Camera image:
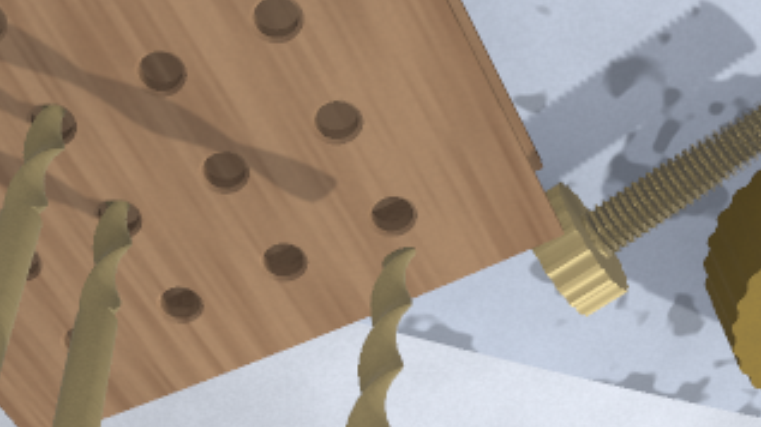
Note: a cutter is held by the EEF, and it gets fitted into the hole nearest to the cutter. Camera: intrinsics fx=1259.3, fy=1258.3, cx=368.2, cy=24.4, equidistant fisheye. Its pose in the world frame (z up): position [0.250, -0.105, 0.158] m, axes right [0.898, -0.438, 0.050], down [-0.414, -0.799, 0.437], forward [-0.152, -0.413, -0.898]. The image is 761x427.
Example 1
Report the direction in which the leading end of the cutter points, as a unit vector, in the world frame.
[0.10, -0.14, -0.98]
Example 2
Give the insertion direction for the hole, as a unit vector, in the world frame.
[0.00, 0.00, -1.00]
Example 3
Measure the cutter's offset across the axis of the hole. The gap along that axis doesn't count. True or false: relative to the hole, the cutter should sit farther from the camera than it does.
False
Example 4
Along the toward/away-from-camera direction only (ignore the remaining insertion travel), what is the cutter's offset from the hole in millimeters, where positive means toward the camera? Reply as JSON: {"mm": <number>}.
{"mm": -1}
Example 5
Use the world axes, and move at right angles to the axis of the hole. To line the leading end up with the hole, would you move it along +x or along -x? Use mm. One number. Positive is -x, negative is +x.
0
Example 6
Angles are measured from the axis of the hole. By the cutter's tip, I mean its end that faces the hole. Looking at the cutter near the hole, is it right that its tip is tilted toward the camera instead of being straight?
No
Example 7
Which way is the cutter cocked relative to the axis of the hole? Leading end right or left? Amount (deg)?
8° right
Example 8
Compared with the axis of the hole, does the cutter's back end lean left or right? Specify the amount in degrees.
8° left
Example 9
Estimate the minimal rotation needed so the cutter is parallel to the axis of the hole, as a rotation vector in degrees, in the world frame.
[8, 6, 0]
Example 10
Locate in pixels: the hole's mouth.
(392, 216)
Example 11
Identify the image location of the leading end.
(399, 257)
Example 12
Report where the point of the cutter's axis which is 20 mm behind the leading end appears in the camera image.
(383, 348)
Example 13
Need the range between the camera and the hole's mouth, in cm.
16.7 cm
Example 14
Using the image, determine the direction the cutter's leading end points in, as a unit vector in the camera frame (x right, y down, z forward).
[0.11, -0.36, 0.93]
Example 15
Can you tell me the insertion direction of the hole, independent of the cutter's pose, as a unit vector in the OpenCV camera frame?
[-0.05, -0.44, 0.90]
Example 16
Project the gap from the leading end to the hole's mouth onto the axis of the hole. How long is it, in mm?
8 mm
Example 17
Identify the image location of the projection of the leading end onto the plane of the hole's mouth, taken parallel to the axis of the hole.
(394, 223)
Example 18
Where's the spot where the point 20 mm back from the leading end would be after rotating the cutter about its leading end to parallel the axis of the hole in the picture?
(411, 360)
